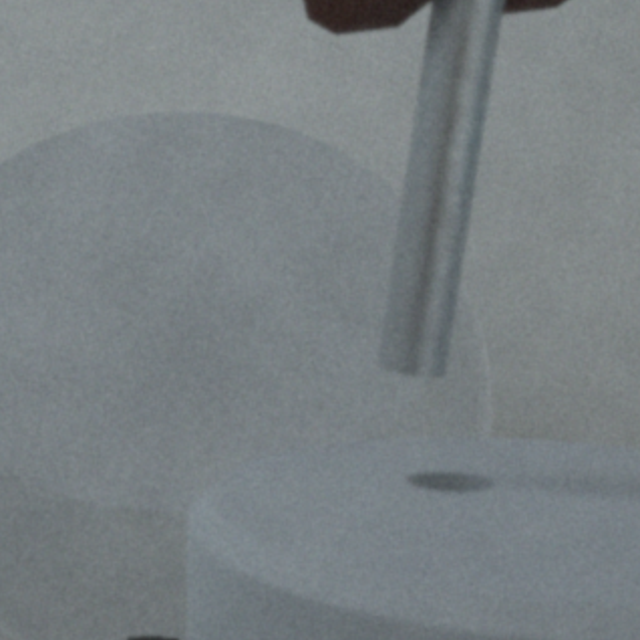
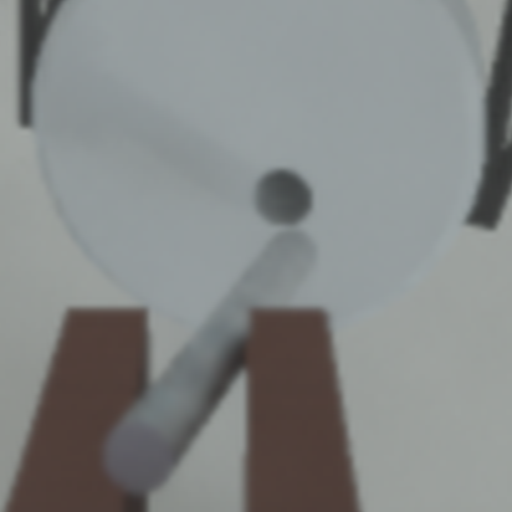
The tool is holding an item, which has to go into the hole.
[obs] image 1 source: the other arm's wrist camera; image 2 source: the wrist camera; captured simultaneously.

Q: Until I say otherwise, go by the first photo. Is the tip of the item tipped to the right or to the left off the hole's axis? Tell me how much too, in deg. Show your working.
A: Tip at (411, 368)
20 mm back along its center line: (455, 84)
If it were straight, that would be at (415, 82)
The difference has a component of 39.9 px to the right
At about 14.92 px/mm, that's 39.9 / 14.92 = 2.7 mm
Its tail end leans asin(2.7 / 20) = 8° that way, so its tip points to the left
Answer: Left, 8 deg

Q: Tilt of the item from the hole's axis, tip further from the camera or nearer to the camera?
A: Further

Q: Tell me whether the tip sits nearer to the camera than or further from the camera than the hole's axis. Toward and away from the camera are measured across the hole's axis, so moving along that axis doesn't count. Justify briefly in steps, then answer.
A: The first photo: tip at (411, 368), hole at (450, 481)
The second photo: tip at (293, 252), hole at (282, 197)
Let g be the gap along the axis, d the offset away from the first photo's camera, and s the offset to the right in the first photo
s ≈ -2.8 mm
In the first photo it looks 7.7 mm out along the axis: 0.97 g + 0.22 d = 7.7
In the second photo it looks 4.5 mm out along the axis: 0.37 g + 0.92 d - 0.1 s = 4.5
Solving: g = 7.6 mm, d = 1.5 mm
Answer: Further
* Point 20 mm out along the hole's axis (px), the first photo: (454, 192)
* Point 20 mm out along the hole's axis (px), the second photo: (255, 280)
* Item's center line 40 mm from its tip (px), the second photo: (174, 409)
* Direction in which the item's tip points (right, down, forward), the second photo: [0.23, -0.07, 0.97]
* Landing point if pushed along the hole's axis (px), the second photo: (301, 222)
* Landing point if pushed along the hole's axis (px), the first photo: (409, 474)
